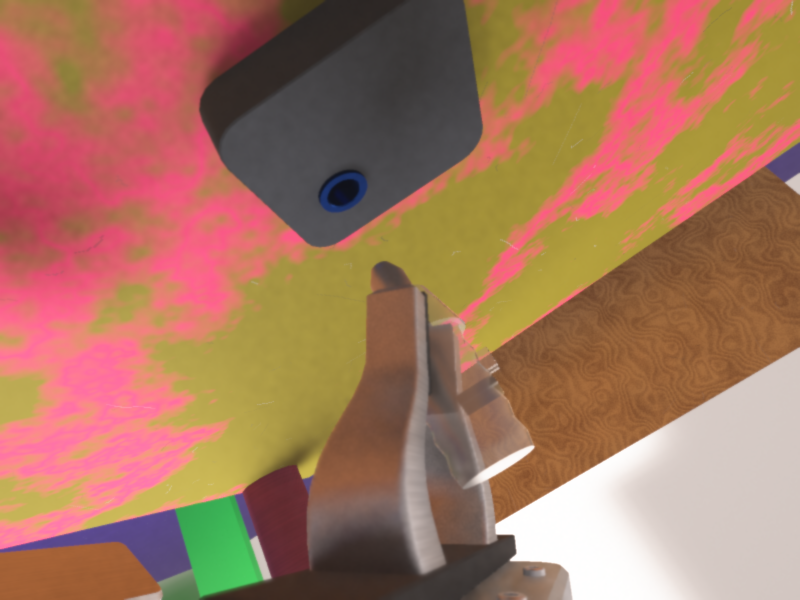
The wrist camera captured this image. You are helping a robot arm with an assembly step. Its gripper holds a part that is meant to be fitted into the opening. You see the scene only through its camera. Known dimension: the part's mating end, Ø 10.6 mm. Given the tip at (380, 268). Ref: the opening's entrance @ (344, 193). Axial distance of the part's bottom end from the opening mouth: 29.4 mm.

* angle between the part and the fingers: 26.9°

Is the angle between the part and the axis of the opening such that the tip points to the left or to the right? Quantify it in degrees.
right, 0.6°
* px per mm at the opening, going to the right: 3.2

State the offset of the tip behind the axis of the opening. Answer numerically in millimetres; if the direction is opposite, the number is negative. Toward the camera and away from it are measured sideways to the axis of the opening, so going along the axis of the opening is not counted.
0

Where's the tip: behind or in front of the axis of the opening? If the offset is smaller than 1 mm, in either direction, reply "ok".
ok
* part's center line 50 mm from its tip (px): (470, 420)
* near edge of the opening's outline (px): (338, 183)
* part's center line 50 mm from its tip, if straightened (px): (474, 422)

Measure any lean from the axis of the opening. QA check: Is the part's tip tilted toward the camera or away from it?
The tip is tilted 5.5° away from the camera.
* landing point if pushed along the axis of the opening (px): (337, 198)
